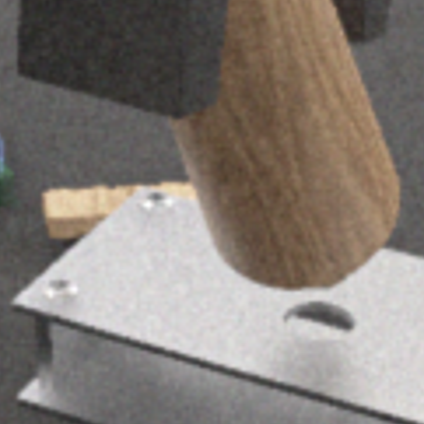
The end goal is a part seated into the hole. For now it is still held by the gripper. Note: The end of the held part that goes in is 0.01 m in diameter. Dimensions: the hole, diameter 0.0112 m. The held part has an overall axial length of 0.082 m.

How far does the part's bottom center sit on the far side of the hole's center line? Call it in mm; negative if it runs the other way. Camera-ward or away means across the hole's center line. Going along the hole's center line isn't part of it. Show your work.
Bottom at (323, 262), hole at (319, 320)
Gap along the axis ≈ 9.1 mm
Pushed straight in, it lands at (319, 312)
Its miss has a component of 8.6 px to the far side
Scale that way ≈ 3.42 px/mm
Offset = 8.6 / 3.42 = 2.5 mm
Answer: 2.5

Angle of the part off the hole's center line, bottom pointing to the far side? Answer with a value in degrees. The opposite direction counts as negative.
32

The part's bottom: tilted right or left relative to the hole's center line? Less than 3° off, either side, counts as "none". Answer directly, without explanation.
right

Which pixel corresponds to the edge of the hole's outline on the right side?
(355, 323)

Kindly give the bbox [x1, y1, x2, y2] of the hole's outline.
[283, 301, 355, 340]

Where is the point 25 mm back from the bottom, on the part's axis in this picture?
(293, 179)

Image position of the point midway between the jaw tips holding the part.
(219, 51)

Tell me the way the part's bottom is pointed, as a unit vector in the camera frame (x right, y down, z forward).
[0.19, 0.48, 0.86]

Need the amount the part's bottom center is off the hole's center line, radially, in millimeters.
2.5
